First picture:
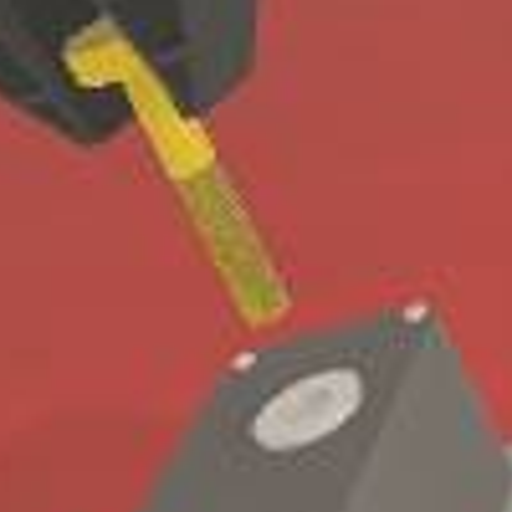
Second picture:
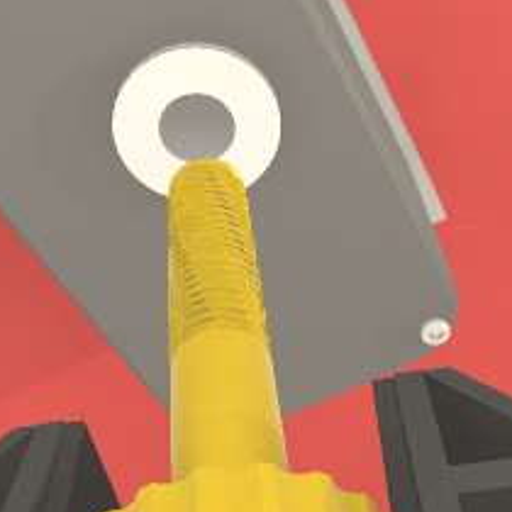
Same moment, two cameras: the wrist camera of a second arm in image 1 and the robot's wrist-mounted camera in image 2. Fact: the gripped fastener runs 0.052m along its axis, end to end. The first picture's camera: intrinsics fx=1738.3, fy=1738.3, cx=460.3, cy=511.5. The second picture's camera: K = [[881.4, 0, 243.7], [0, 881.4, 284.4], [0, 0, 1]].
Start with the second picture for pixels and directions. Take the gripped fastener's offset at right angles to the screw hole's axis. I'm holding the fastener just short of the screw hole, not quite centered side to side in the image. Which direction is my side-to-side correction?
Leftward.
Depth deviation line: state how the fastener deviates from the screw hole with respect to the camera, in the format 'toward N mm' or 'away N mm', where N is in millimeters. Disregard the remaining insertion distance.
toward 2 mm
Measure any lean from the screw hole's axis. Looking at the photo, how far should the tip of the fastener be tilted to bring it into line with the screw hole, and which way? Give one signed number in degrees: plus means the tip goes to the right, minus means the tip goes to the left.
2.3°
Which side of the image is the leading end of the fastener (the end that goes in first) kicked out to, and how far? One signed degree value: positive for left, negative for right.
2.3°
